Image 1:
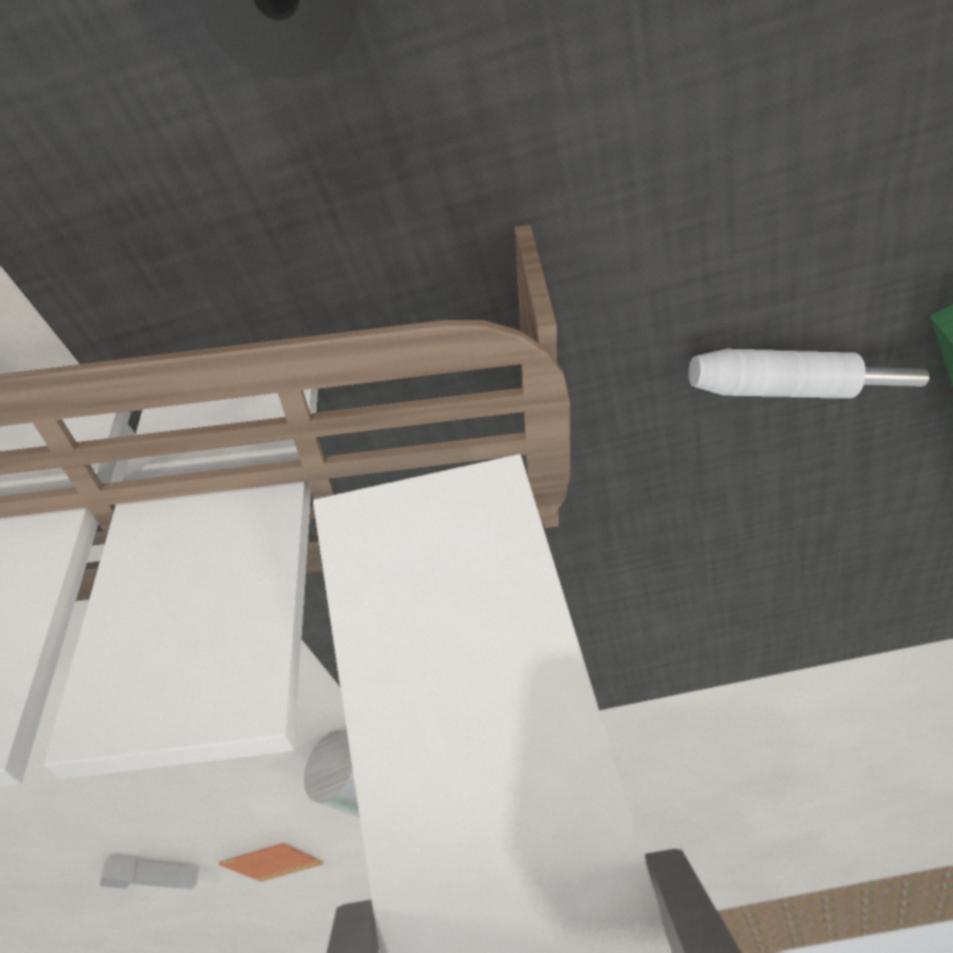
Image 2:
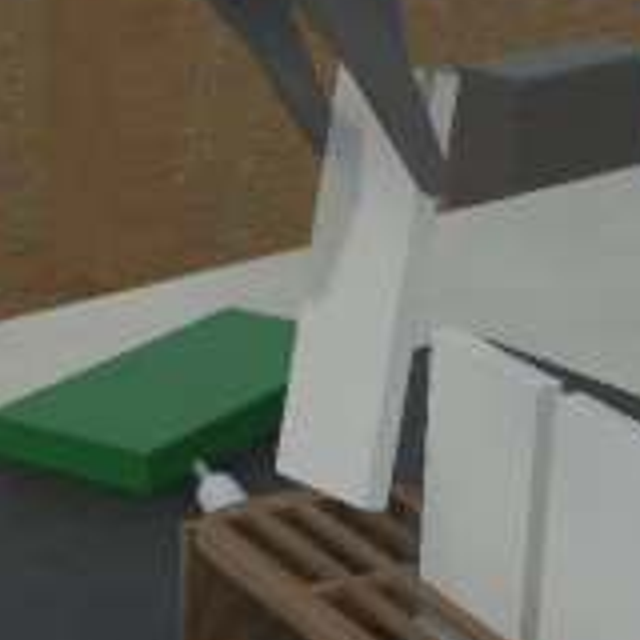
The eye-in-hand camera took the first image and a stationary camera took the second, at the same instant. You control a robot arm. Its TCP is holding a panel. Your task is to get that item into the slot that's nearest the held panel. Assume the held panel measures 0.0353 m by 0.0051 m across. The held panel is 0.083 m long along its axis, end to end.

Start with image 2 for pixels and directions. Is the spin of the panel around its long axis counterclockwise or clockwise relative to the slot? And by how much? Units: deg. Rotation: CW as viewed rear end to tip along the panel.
0.0 degrees
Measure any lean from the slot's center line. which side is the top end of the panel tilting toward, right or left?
right
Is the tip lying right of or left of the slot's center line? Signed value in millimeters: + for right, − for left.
0.6
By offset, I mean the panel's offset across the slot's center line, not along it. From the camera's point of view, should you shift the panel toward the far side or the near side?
The far side
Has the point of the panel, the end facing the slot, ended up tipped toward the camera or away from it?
Toward the camera
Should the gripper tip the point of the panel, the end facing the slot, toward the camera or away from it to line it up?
Away from it
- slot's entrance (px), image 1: (422, 438)
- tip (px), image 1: (419, 483)
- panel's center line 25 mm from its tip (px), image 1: (449, 619)
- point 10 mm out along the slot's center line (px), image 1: (425, 478)
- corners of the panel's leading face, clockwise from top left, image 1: (313, 499), (519, 453), (519, 469), (319, 513)
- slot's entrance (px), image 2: (324, 539)
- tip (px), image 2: (328, 490)
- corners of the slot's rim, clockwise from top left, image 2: (266, 511), (295, 505), (385, 570), (354, 576)
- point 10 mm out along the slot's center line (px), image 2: (325, 493)
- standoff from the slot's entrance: 10.9 mm
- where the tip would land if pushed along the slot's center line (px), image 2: (326, 541)
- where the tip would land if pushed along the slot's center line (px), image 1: (416, 439)
